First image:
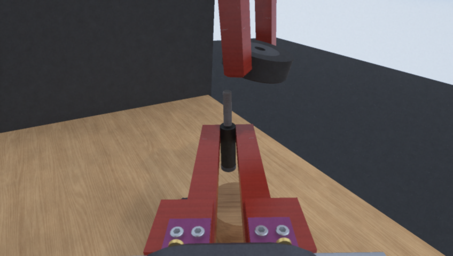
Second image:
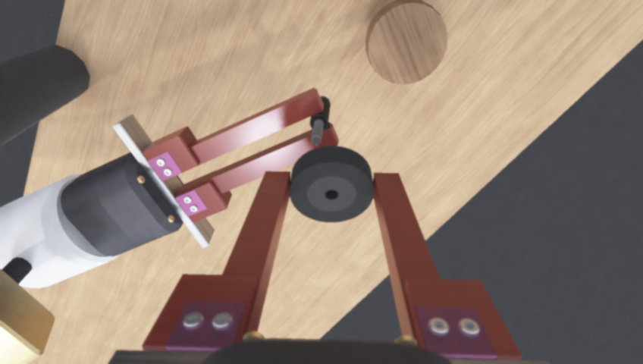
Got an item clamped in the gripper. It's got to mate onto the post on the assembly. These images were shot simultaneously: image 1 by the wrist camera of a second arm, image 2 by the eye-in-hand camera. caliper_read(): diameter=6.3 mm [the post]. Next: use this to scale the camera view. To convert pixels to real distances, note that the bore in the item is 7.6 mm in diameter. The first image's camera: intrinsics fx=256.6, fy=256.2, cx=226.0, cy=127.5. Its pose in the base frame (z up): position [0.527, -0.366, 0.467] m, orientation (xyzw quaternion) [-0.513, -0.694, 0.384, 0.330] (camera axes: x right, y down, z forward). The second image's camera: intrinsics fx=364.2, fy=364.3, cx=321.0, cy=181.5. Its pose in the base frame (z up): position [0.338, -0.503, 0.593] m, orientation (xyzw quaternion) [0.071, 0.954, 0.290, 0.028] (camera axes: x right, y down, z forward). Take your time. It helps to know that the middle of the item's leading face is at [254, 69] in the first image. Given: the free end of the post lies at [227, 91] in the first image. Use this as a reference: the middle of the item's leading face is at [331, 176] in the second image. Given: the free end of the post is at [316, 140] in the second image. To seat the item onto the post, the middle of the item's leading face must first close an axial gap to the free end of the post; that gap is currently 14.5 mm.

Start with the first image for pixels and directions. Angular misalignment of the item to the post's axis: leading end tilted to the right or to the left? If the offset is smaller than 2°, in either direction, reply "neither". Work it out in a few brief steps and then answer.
Leading end at [254, 69]
10 mm back along its center line: [258, 55]
If it were straight, that would be at [254, 55]
The difference has a component of 3.4 px to the right
At about 1.49 px/mm, that's 3.4 / 1.49 = 2.3 mm
Its tail end leans asin(2.3 / 10) = 13° that way, so its leading end points to the left
So: left

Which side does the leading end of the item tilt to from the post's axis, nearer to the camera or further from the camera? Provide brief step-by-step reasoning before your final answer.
If it were straight, the item would be seen about 73° from end-on
It's seen about 72° from end-on
Its tail end leans 73 - 72 = 1° nearer to the camera, so its leading end points further from the camera
So: further

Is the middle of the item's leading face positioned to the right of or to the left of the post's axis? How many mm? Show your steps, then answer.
Leading end at [254, 69], post at [227, 91]
Gap along the axis ≈ 14.5 mm
Pushed straight on, it lands at [253, 89]
Its miss has a component of 26.2 px to the right
Scale that way ≈ 1.4 px/mm
Offset = 26.2 / 1.4 = 18.7 mm
So: right, 18.7 mm

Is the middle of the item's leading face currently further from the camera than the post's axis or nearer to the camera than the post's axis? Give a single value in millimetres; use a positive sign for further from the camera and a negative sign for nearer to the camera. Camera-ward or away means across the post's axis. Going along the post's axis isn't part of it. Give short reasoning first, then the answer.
The first image: leading end at [254, 69], post at [227, 91]
The second image: leading end at [331, 176], post at [316, 140]
Let g be the gap along the axis, d the offset away from the first image's camera, and s the offset to the right in the first image
s ≈ 18.7 mm
In the first image it looks 14.4 mm out along the axis: 0.93 g + 0.37 d - 0.02 s = 14.4
In the second image it looks 12.3 mm across the axis (right is positive): 0.86 d + 0.5 s = 12.3
Solving: g = 14.5 mm, d = 3.4 mm
So: +3.4
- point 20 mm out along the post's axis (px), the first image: [226, 63]
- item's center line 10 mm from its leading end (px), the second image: [331, 188]
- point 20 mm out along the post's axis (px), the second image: [313, 155]
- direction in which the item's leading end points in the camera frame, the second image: [0.01, -0.68, 0.74]
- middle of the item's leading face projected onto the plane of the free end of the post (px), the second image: [332, 165]
